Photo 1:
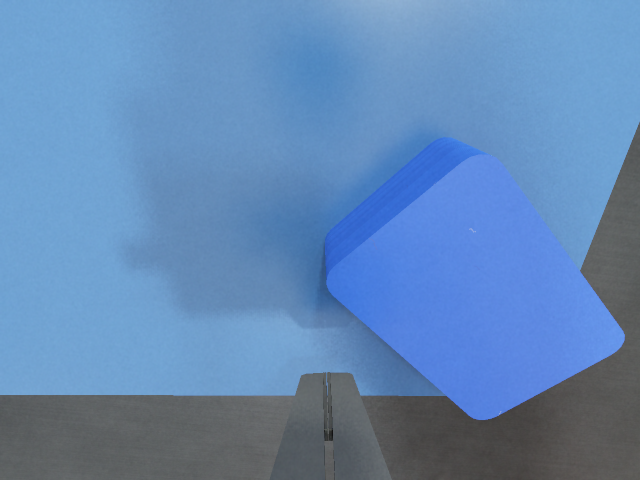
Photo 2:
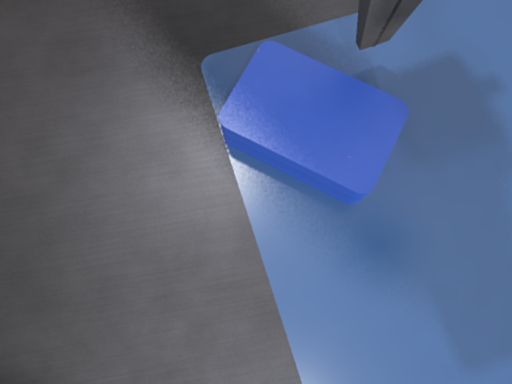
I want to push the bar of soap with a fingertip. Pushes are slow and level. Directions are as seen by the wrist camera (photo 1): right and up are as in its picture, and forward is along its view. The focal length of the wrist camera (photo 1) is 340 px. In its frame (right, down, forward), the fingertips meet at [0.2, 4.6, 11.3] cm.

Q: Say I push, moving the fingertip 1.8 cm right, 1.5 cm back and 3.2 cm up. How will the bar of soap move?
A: It slides, and turns clockwise by about 20° (seen from above).

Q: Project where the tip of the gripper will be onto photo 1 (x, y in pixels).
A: [388, 288]
